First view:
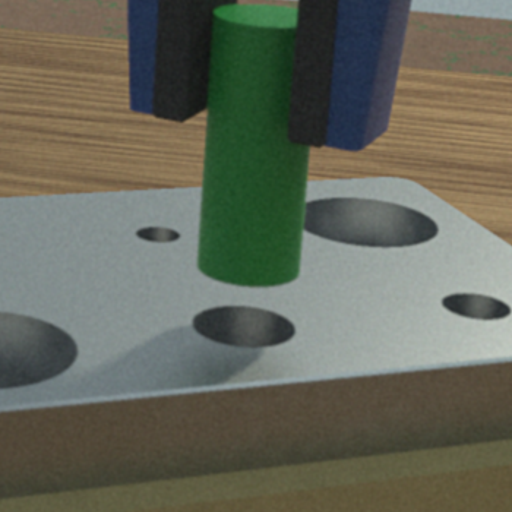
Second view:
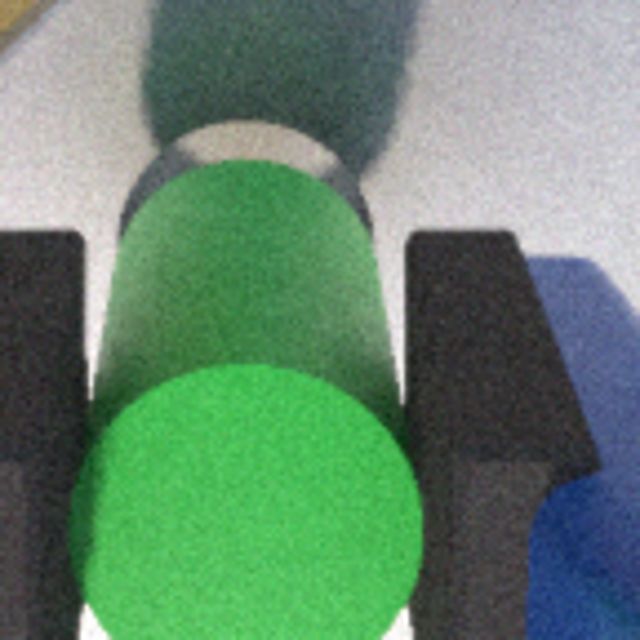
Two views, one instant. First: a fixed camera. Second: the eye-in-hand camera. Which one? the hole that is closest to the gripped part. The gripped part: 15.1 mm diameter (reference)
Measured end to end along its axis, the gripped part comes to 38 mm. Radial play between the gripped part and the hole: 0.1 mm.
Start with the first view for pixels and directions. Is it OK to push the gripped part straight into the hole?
Yes. It's lined up and straight, so slide it straight in.
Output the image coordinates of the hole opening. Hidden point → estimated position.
x=243, y=326
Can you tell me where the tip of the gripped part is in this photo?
x=248, y=267
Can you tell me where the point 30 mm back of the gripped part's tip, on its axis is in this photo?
x=263, y=69
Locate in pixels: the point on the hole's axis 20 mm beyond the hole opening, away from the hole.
x=253, y=197
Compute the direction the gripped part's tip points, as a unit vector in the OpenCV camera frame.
[-0.06, 0.97, 0.23]
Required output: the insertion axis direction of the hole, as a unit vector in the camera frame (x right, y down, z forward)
[-0.06, 0.97, 0.23]
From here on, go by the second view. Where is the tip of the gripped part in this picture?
x=245, y=289
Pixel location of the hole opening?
x=245, y=247
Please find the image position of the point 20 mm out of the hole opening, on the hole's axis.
x=245, y=346
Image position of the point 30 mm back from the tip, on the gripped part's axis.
x=246, y=471
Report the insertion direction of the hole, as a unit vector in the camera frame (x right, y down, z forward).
[0.00, -0.20, 0.98]
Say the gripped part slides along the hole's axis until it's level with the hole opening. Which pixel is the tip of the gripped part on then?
x=245, y=247
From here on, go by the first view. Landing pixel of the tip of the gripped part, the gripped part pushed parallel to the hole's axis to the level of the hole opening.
x=243, y=326
